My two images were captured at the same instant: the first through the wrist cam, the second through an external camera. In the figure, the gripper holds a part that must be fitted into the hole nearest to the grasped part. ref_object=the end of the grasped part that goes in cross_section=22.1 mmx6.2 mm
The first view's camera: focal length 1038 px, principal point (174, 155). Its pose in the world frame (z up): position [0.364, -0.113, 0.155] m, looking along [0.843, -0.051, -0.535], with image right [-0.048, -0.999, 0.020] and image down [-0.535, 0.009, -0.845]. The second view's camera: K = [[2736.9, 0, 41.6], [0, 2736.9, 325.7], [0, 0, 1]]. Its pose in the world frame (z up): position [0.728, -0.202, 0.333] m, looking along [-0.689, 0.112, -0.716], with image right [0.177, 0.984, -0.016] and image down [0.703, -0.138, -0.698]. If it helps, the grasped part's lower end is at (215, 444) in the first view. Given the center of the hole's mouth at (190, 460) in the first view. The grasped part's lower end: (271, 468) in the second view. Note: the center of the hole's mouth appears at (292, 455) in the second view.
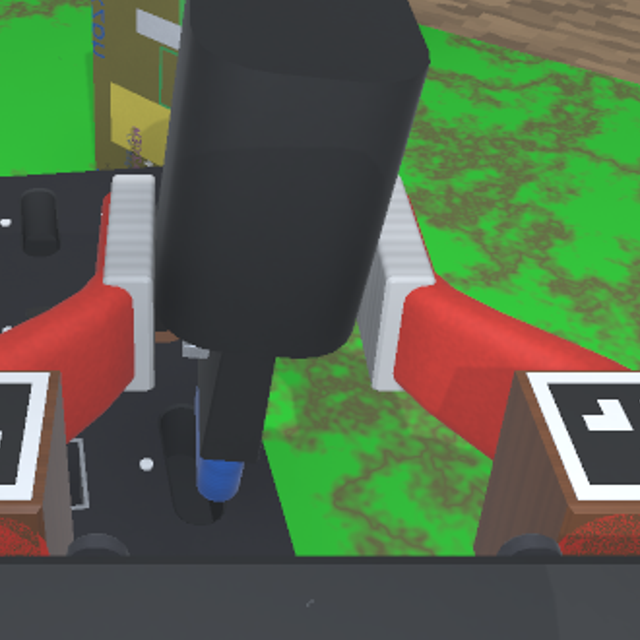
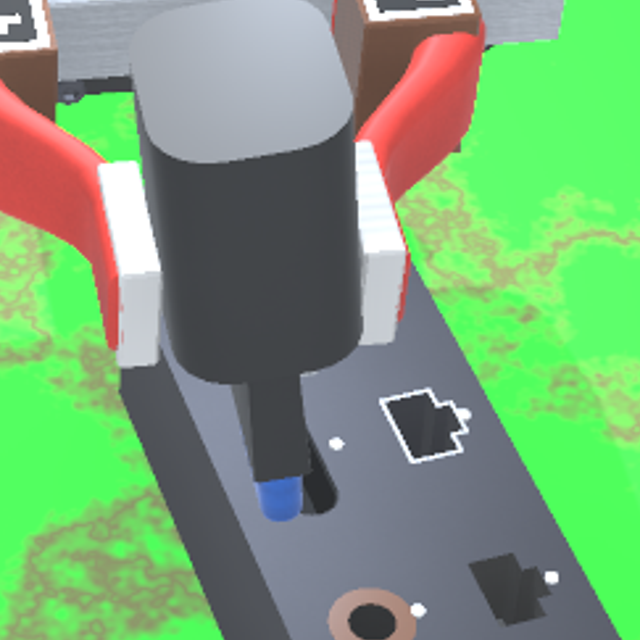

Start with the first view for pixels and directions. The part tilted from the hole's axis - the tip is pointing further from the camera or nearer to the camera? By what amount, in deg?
further, 1°
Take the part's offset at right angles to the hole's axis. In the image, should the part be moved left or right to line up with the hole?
Left
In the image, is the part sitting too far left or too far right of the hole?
Right
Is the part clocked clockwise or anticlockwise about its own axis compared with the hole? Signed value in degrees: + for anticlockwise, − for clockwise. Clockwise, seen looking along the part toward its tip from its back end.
-9
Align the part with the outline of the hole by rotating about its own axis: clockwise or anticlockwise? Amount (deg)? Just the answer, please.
anticlockwise, 9°
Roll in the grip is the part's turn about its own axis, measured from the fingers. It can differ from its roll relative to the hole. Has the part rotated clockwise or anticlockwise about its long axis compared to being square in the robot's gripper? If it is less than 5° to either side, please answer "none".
none
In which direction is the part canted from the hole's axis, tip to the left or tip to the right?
left
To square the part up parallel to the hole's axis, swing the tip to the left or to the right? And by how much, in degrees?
right, 6°
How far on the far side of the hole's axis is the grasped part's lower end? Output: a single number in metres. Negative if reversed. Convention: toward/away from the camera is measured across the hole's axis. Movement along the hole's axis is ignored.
0.0029
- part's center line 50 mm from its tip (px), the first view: (268, 180)
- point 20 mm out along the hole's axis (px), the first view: (194, 363)
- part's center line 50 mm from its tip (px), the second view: (250, 215)
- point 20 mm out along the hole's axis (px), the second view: (299, 361)
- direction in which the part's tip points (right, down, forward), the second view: [0.11, 0.71, 0.70]
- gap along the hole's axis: 0.0007 m
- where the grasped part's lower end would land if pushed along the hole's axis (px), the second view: (271, 471)
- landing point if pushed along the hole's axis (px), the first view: (214, 447)
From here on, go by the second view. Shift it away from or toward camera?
Away
